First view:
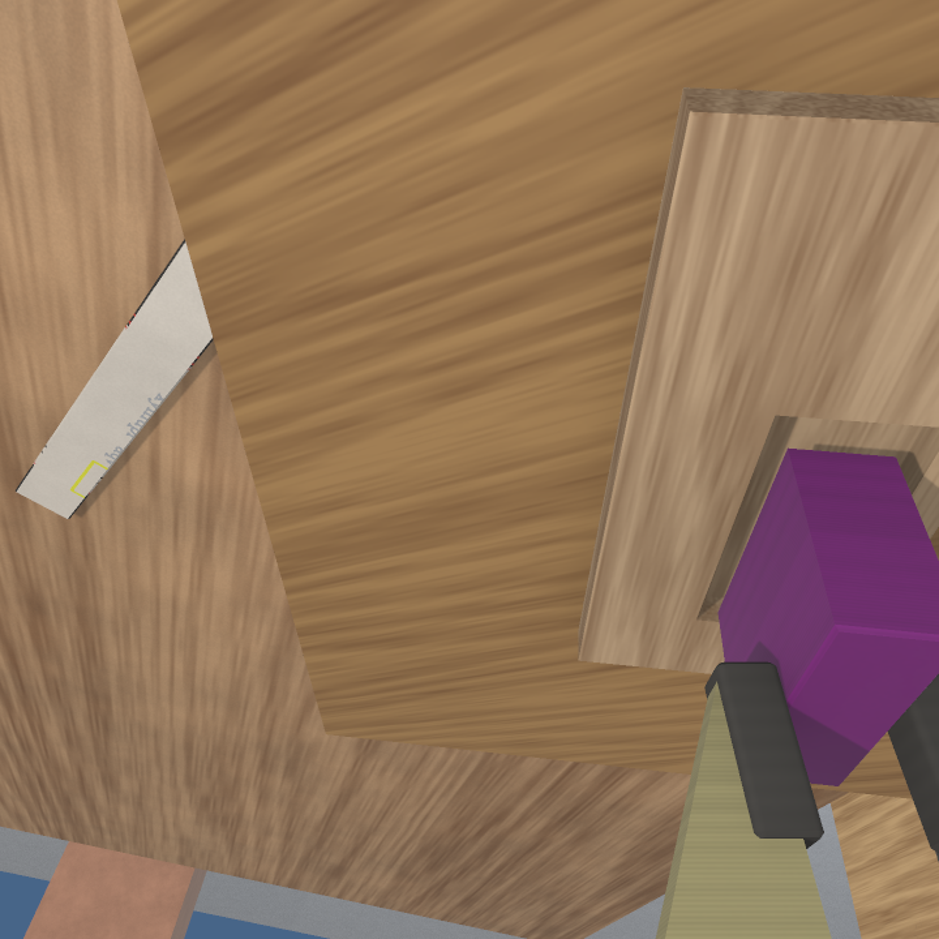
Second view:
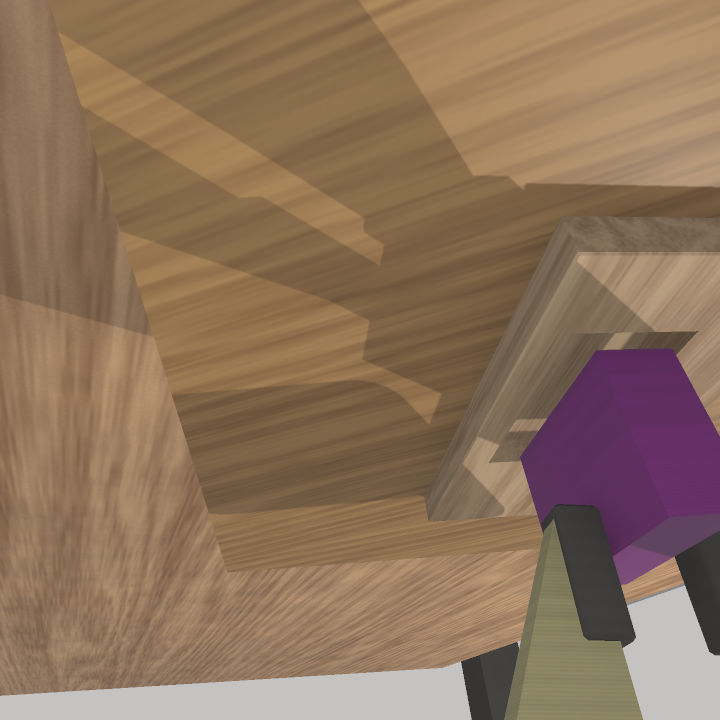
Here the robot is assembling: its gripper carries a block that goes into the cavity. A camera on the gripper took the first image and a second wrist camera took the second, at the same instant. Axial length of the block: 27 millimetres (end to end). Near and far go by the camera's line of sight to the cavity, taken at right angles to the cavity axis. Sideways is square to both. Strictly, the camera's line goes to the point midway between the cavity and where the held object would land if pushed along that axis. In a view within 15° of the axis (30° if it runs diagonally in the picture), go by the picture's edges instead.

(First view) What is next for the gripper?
It's lined up and straight, so guide it straight in.
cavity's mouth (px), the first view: [804, 538]
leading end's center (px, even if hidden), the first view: [794, 541]
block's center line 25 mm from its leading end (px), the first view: [834, 703]
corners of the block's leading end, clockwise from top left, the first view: [789, 448], [889, 456], [799, 616], [721, 608]
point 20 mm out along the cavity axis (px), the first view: [838, 662]
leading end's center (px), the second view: [585, 407]
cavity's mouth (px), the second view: [577, 407]
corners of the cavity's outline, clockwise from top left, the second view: [571, 333], [698, 331], [580, 458], [488, 462]
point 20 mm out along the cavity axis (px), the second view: [616, 512]
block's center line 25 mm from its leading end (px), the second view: [639, 543]
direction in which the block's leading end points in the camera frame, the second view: [-0.11, -0.81, 0.58]
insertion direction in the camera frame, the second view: [-0.10, -0.81, 0.57]
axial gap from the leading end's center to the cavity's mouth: 0.3 mm
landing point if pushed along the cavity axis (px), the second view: [584, 405]
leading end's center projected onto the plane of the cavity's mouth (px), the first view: [794, 540]
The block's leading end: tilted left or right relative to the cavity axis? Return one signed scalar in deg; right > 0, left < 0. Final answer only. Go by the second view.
-0.6
